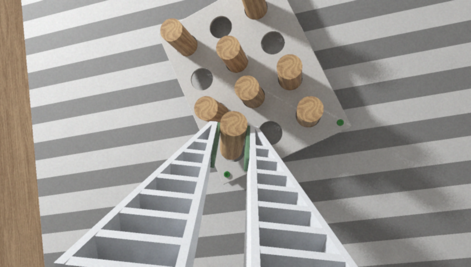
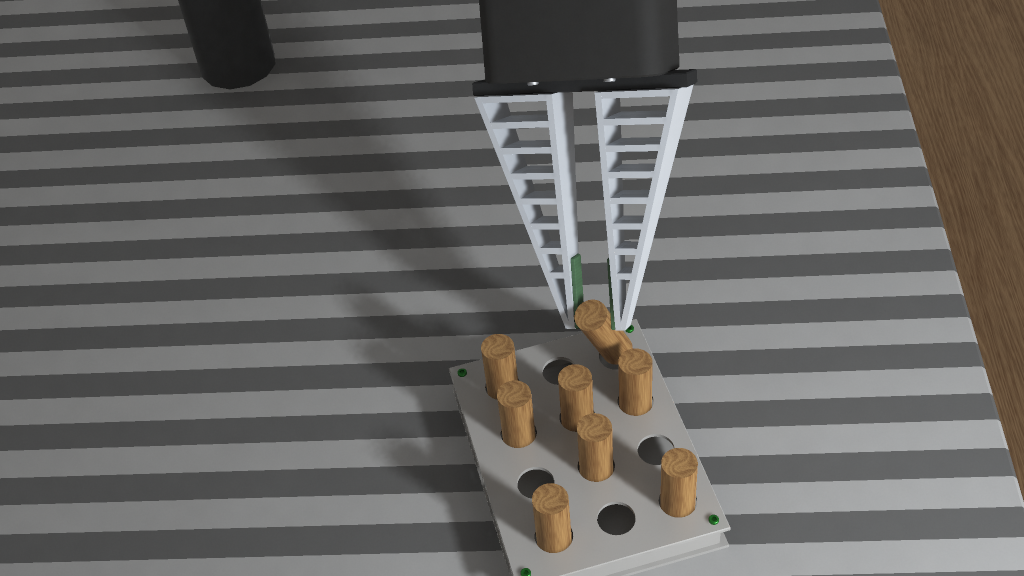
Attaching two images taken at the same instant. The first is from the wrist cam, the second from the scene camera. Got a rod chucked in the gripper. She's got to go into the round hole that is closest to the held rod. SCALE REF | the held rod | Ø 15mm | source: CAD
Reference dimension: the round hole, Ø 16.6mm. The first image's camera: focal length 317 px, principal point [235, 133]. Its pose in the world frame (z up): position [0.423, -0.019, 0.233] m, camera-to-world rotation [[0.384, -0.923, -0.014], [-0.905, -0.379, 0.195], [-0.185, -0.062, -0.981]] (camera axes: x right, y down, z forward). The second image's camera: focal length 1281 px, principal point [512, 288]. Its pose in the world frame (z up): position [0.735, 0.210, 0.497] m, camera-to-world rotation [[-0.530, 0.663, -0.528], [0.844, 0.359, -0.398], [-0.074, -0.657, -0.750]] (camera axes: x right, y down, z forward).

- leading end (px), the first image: [231, 149]
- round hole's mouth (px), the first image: [233, 150]
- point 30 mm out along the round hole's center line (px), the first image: [224, 149]
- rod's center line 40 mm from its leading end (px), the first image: [233, 126]
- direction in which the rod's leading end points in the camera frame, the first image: [-0.05, 0.37, 0.93]
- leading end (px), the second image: [617, 349]
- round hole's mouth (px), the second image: [616, 355]
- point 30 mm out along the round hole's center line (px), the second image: [615, 315]
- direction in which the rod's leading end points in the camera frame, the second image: [0.34, 0.39, 0.86]
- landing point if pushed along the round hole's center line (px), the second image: [617, 356]
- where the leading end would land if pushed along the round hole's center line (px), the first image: [232, 149]
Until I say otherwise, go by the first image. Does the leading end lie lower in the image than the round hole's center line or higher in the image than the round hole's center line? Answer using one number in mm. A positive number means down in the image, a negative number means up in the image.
-0.5
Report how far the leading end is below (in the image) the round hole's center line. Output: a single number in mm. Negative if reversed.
-0.5
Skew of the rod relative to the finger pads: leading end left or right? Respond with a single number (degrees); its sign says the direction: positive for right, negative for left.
0
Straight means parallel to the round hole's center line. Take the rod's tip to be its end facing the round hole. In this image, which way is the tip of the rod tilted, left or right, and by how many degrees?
Left, 13 degrees
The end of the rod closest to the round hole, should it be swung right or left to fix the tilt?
It should be swung right.
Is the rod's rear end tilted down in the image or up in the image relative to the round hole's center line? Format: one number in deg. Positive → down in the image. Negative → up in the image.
-18
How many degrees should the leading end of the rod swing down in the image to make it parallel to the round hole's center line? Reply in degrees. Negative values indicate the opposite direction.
-18
